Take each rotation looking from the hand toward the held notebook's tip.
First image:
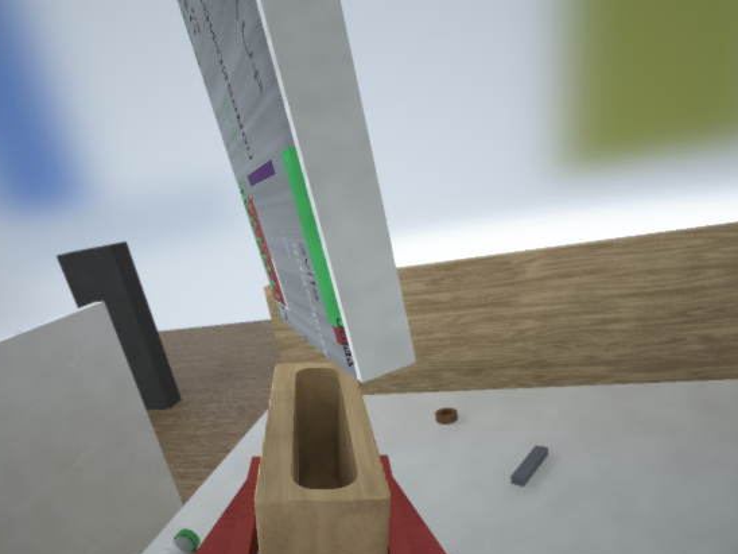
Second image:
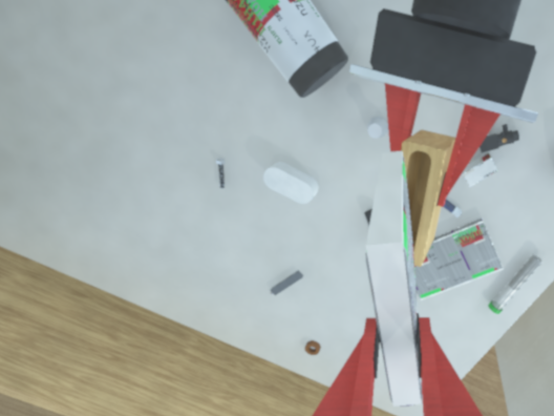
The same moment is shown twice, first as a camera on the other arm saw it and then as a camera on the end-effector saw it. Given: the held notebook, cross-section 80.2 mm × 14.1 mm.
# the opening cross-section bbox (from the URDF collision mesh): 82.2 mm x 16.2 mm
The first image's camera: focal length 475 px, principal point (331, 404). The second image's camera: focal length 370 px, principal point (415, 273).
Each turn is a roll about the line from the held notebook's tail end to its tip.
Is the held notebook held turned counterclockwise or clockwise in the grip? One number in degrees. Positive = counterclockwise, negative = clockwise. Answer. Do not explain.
5
